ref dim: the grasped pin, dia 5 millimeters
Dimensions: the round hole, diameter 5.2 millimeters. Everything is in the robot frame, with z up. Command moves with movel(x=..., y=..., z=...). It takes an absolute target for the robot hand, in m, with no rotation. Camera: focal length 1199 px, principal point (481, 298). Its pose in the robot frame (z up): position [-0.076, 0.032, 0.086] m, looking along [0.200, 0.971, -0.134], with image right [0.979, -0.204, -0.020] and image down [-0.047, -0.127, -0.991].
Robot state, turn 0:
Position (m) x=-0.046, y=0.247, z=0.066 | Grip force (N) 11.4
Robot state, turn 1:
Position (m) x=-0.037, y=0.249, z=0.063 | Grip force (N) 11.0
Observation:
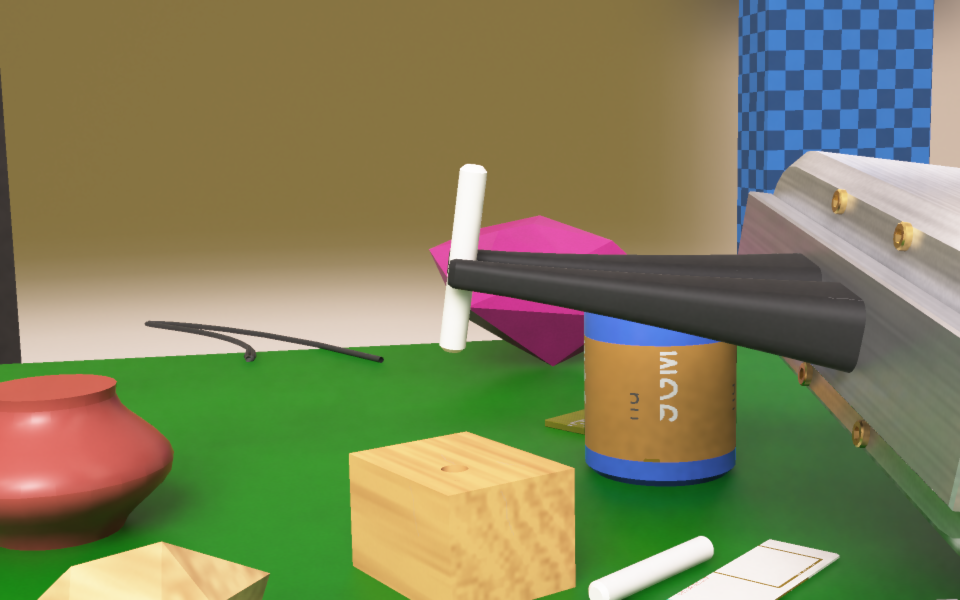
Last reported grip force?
11.0 N
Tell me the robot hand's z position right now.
0.063
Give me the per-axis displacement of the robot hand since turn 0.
x=0.009, y=0.002, z=-0.003
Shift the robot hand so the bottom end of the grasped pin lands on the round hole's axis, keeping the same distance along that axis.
movel(x=-0.037, y=0.249, z=0.063)
